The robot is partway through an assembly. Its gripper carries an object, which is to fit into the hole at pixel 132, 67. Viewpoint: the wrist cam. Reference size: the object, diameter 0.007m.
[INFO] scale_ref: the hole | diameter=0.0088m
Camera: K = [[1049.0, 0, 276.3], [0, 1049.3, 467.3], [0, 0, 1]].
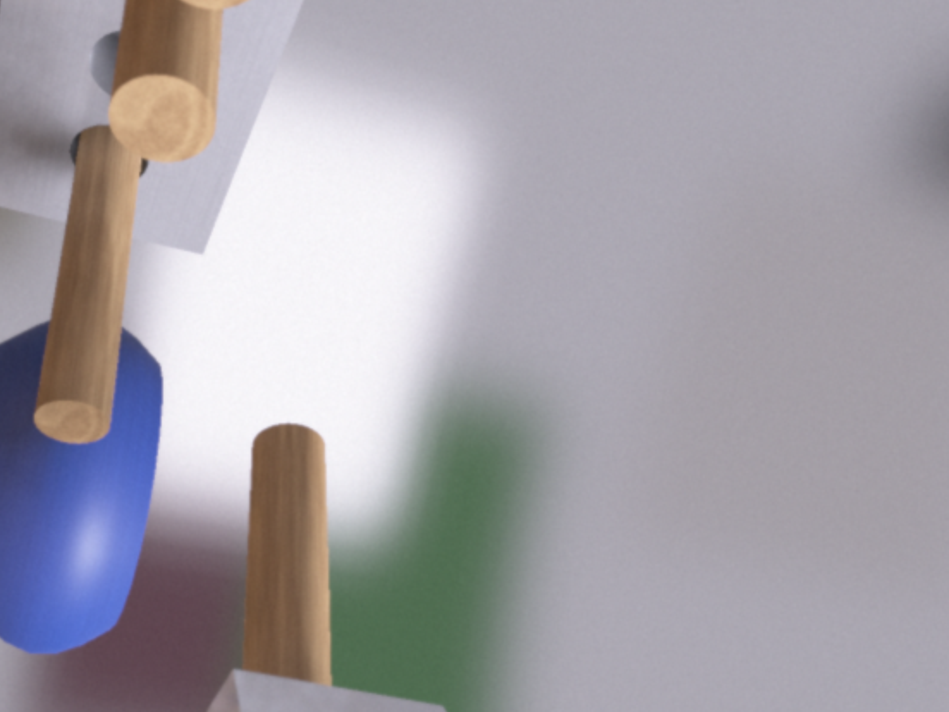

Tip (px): (288, 447)
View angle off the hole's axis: 37.7 deg
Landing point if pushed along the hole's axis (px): (290, 170)
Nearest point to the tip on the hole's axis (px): (93, 357)
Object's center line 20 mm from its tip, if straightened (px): (287, 646)
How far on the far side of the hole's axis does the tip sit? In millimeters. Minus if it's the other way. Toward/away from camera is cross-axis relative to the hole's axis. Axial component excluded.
+11.7
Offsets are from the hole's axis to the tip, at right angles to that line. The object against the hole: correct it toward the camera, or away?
toward the camera
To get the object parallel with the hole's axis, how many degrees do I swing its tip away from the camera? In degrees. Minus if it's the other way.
-7.5
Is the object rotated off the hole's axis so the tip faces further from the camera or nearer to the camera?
Further
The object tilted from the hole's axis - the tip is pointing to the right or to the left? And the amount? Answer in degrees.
Right, 0.9 deg
